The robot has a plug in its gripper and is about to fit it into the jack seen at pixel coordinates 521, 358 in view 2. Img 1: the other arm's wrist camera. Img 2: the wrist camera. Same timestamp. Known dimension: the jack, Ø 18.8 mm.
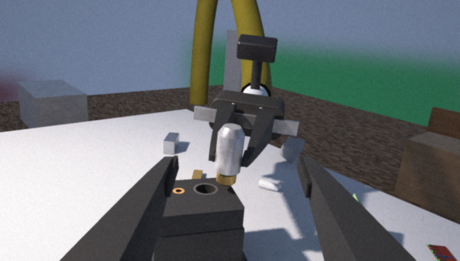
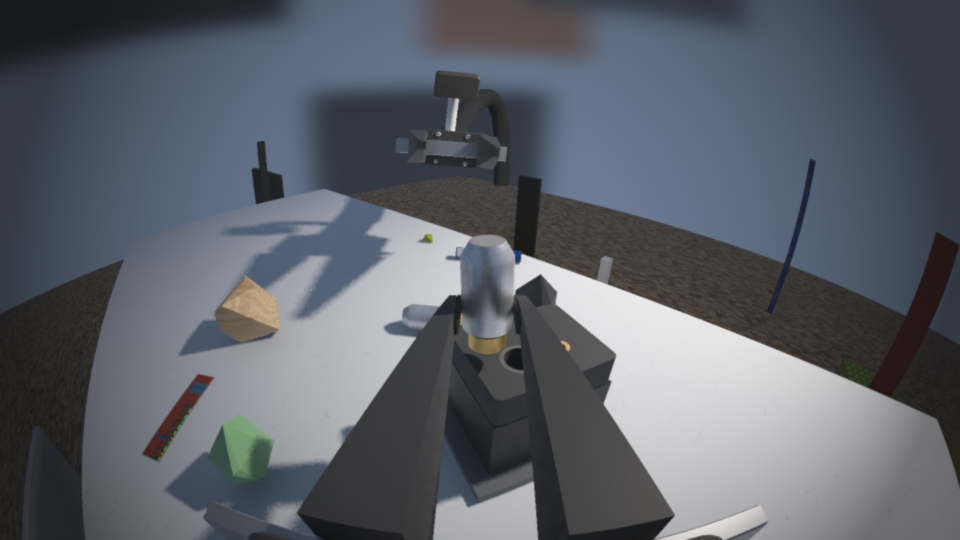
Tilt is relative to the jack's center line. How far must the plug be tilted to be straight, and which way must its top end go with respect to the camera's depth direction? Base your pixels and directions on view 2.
2 degrees, top end toward the camera
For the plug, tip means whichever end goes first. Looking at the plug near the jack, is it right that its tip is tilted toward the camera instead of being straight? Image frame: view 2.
Yes
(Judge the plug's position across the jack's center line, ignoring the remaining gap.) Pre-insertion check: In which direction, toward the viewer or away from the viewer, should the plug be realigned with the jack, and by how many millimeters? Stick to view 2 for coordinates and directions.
Away from the viewer, 3.5 mm
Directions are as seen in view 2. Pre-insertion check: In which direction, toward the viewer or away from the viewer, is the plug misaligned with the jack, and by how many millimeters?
Toward the viewer, 3.5 mm
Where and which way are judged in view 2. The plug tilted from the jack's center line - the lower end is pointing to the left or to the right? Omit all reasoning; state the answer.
Right
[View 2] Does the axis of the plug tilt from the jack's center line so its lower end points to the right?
Yes
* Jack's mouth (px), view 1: (205, 188)
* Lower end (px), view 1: (225, 183)
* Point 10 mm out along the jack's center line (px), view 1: (206, 179)
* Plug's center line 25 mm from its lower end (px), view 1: (228, 158)
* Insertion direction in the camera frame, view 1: [-0.07, 0.95, 0.30]
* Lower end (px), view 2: (487, 347)
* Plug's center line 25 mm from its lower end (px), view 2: (487, 303)
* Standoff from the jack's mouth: 8.0 mm
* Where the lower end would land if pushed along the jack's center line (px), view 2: (486, 359)
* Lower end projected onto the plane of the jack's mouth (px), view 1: (225, 190)
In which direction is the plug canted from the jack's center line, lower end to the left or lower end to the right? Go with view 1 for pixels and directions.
Left
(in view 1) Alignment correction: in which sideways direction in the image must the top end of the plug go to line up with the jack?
Left
